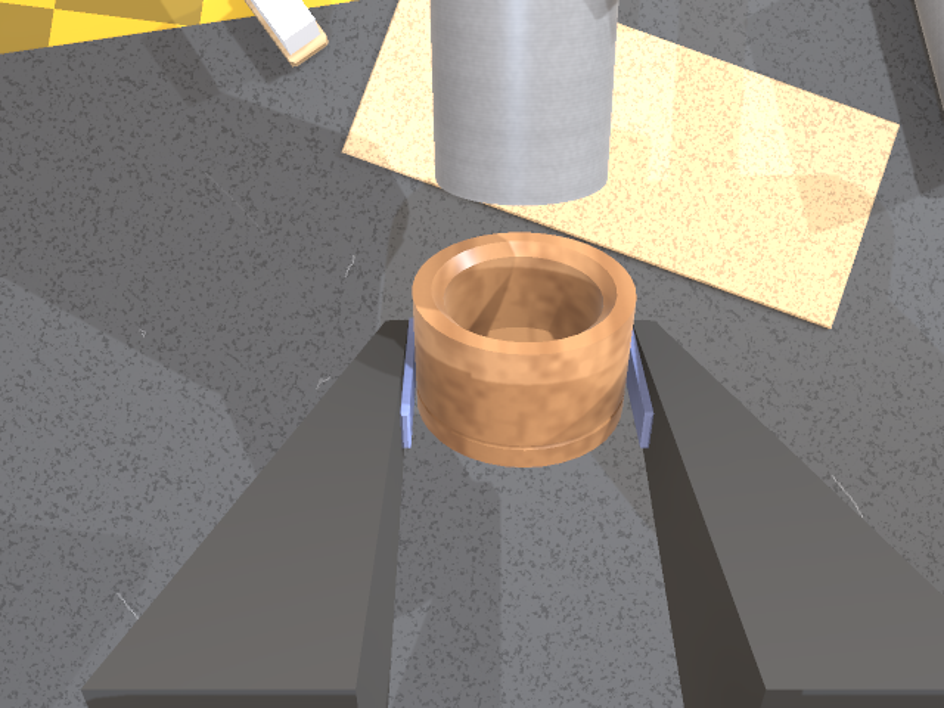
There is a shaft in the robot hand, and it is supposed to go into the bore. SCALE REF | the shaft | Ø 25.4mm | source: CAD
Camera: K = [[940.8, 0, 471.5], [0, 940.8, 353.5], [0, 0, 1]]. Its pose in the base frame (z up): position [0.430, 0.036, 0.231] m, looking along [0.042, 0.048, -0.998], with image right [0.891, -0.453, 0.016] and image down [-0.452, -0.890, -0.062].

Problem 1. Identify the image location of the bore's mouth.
(523, 287)
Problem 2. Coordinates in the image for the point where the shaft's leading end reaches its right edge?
(607, 176)
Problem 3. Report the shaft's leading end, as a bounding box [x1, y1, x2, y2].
[435, 150, 607, 205]
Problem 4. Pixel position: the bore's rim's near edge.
(522, 334)
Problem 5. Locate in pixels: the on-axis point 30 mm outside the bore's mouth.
(530, 114)
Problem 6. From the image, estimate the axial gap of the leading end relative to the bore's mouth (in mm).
21.9
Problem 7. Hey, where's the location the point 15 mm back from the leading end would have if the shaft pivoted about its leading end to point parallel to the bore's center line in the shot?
(524, 76)
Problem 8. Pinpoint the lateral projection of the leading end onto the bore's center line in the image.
(528, 165)
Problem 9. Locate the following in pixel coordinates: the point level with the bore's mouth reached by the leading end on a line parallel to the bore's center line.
(516, 299)
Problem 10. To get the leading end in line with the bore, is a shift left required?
no
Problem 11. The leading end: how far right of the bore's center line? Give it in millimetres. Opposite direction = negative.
-1.1
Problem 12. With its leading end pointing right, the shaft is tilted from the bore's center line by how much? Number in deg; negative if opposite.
1
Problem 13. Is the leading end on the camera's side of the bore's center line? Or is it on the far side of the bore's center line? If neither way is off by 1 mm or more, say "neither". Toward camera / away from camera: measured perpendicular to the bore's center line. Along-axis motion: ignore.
camera's side
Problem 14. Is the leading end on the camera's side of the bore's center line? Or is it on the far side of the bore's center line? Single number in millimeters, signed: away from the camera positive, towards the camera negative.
-3.6
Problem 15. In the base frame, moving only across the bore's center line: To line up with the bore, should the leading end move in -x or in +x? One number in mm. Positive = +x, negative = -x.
2.2
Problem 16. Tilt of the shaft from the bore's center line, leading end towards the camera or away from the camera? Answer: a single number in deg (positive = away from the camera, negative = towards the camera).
-8
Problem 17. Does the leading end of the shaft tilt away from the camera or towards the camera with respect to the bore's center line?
towards
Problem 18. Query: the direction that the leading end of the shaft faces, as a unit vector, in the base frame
[-0.37, -0.76, -0.54]
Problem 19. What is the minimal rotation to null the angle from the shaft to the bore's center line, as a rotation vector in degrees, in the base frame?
[7, -3, 0]
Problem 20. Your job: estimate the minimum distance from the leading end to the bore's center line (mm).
3.8
